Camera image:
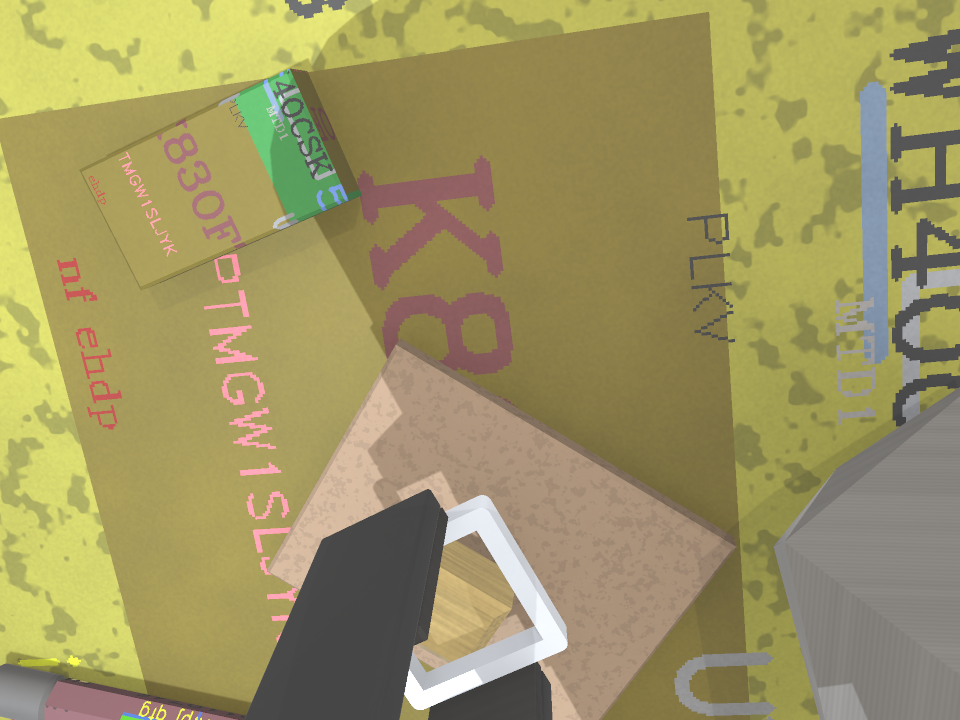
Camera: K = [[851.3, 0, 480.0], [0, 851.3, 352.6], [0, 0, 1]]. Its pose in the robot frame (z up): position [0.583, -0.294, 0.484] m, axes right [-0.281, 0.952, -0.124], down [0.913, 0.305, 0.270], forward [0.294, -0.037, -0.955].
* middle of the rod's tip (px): (447, 625)
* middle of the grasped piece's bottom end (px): (451, 597)
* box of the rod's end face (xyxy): [402, 583, 494, 667]
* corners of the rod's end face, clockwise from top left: (434, 583), (494, 618), (460, 667), (402, 633)
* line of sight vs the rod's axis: 34.7°
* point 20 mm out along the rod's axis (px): (426, 704)
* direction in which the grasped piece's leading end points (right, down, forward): [0.05, -0.31, 0.95]
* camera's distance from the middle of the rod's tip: 15.1 cm
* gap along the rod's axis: 6.4 mm
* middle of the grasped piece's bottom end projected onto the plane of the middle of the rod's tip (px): (457, 576)

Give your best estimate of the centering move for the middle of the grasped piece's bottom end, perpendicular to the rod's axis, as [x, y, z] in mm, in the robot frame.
[9.7, 1.1, 0.0]

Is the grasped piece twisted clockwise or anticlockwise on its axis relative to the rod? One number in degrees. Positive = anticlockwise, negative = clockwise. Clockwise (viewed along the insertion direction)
-31.4

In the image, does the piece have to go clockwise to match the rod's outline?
No.

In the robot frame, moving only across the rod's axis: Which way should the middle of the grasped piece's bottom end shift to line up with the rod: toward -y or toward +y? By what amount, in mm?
+y, 1.1 mm

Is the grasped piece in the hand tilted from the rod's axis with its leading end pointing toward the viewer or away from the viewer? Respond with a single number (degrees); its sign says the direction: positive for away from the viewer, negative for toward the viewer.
-1.3

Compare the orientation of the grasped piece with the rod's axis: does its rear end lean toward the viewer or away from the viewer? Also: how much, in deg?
away, 1.3°

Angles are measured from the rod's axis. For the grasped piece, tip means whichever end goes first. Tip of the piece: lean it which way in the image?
Right

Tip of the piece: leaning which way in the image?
Left

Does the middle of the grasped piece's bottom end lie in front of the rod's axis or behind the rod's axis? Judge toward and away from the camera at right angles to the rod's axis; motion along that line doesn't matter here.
in front

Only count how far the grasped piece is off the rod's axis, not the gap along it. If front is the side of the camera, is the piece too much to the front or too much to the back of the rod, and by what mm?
Too much to the front, 9.7 mm.

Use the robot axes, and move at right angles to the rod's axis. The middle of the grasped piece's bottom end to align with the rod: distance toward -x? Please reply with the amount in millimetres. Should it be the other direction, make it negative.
-9.7
